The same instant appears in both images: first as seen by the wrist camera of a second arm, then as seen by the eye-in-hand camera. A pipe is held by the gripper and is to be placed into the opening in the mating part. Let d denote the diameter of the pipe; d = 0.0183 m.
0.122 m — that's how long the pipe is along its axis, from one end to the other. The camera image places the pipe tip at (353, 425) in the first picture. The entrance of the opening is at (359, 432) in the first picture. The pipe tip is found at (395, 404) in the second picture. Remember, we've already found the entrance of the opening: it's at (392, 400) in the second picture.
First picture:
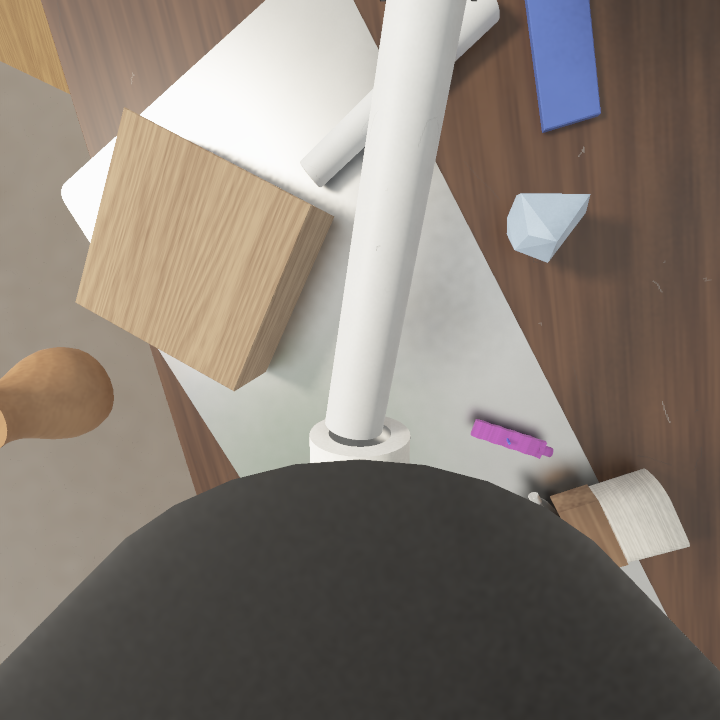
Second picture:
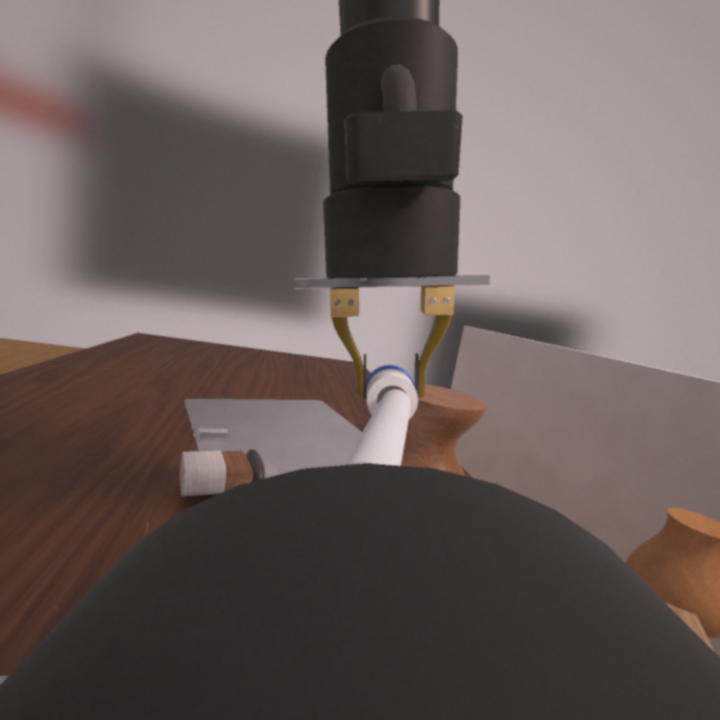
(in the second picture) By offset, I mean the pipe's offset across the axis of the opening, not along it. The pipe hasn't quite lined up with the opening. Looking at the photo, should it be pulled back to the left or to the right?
It should be pulled back to the left.
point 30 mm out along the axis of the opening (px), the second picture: (396, 415)
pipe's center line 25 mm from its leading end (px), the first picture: (366, 349)
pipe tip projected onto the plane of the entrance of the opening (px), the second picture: (395, 403)
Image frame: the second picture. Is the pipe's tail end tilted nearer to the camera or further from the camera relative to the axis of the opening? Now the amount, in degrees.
5.2° nearer
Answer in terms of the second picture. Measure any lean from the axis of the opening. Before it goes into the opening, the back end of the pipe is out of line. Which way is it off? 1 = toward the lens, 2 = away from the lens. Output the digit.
1
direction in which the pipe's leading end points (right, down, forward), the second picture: [0.17, -0.10, 0.98]
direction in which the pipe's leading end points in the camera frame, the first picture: [-0.16, 0.94, 0.29]
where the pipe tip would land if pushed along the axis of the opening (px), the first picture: (353, 429)
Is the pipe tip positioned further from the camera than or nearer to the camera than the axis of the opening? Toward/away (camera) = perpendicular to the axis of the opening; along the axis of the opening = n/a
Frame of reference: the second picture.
further
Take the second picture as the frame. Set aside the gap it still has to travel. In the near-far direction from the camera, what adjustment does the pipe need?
Move it nearer the camera.
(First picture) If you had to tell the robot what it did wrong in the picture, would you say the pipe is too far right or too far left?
I'd say it's too far left.
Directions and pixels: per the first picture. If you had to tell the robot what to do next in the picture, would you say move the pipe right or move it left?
I'd say move it right.
